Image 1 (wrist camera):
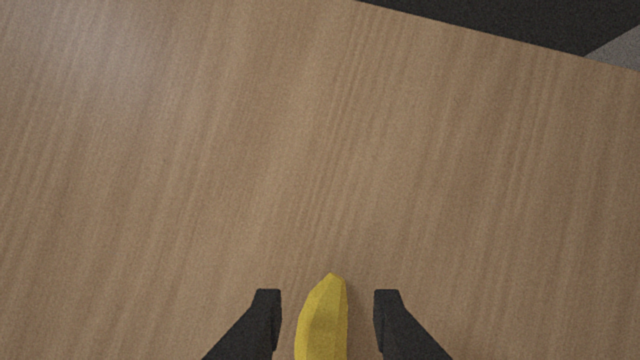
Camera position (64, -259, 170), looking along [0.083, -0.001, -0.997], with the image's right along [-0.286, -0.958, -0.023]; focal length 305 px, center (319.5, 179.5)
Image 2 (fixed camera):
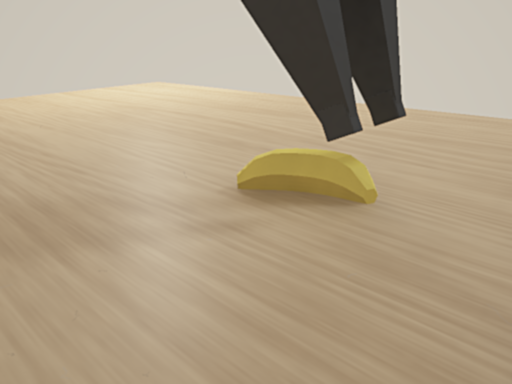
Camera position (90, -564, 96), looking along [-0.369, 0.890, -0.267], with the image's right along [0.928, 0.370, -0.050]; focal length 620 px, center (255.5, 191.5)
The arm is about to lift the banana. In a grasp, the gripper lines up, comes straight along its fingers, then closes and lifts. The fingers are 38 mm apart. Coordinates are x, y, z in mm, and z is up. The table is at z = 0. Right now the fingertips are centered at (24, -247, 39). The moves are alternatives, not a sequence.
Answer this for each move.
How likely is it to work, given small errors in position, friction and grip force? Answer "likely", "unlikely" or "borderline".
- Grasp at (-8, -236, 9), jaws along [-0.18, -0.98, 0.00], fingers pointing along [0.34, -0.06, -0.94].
likely
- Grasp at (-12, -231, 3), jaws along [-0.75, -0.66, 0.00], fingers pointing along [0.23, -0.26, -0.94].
unlikely
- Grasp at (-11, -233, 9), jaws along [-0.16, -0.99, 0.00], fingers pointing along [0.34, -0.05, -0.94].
likely
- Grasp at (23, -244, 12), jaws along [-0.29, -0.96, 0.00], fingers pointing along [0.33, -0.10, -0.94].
borderline
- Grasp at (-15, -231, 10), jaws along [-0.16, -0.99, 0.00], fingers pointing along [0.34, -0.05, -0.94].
likely
